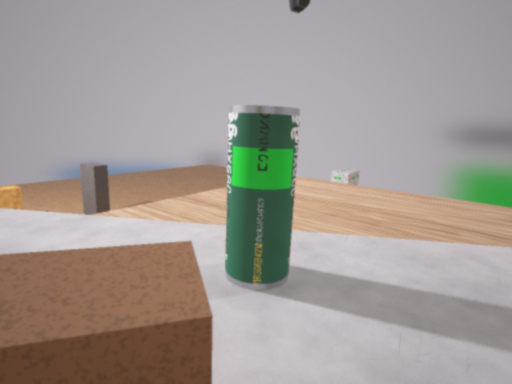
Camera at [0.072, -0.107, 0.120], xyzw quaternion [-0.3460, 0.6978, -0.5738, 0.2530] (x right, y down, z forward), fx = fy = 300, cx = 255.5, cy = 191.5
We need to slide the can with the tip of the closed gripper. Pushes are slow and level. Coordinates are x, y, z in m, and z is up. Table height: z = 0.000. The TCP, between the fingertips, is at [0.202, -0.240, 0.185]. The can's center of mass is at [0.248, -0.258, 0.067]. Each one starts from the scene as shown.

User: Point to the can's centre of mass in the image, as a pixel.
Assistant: [260, 195]

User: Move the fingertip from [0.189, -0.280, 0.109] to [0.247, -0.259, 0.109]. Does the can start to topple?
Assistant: Yes.

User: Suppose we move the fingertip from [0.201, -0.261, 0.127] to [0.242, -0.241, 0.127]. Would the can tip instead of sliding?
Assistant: Yes.
